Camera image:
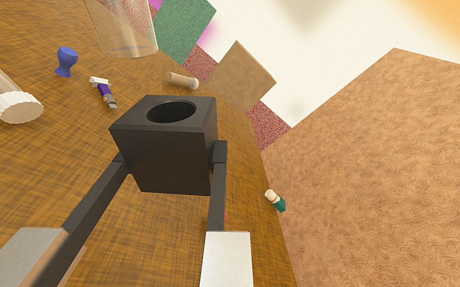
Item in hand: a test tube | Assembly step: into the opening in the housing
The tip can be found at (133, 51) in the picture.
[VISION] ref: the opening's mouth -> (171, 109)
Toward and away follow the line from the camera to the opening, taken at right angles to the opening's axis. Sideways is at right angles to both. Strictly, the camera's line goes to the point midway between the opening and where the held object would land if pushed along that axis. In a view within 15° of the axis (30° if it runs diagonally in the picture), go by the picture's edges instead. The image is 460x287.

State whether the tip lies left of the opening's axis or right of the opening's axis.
left

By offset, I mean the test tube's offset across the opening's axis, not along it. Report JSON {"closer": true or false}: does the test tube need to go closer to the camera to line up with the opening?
{"closer": true}

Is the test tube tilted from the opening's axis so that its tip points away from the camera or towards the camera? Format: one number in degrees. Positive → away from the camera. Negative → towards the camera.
6

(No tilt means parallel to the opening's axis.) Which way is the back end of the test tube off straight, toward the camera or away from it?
Toward the camera, by 6°.
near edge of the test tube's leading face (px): (133, 59)
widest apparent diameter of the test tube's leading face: 48 px
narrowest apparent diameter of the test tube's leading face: 13 px
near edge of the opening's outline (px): (175, 120)
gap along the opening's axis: 30 mm
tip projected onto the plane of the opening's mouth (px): (149, 105)
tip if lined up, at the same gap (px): (158, 54)
